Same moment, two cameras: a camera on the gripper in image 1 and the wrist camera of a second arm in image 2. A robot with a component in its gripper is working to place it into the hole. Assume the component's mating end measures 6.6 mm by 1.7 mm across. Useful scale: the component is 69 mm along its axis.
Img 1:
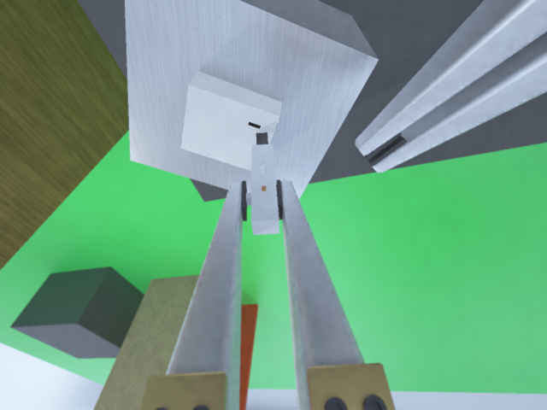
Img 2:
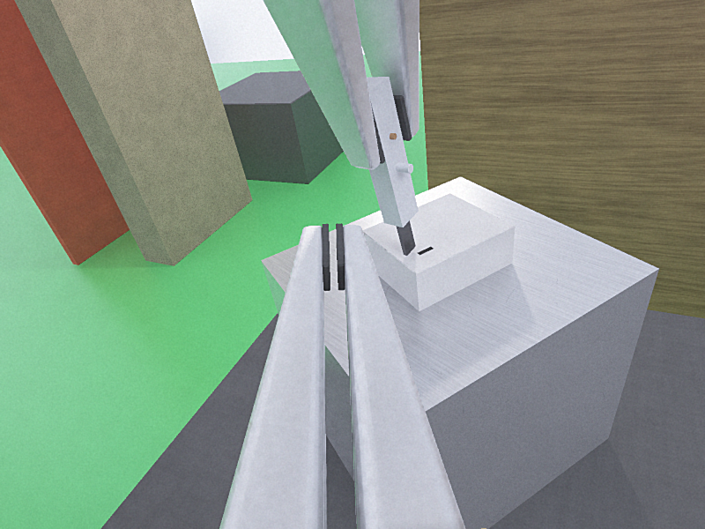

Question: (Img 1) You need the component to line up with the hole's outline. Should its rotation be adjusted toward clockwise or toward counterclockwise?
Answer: It should be adjusted toward clockwise.
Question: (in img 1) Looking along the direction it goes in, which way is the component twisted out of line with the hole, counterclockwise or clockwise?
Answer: It's twisted 21° counterclockwise out of line.
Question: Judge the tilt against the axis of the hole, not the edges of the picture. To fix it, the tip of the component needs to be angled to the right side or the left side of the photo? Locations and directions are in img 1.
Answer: It needs to be angled to the right side.
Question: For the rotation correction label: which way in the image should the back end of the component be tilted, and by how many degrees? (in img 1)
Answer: Left, 8°
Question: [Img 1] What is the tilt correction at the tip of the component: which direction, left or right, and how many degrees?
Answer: Right, 8°
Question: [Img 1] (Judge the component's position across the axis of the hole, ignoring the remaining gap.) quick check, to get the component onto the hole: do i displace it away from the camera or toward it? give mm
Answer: toward the camera, 3.5 mm
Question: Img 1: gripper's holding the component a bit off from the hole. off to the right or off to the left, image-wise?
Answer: to the right
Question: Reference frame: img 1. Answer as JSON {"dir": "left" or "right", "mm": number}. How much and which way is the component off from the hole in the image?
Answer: {"dir": "right", "mm": 5.3}
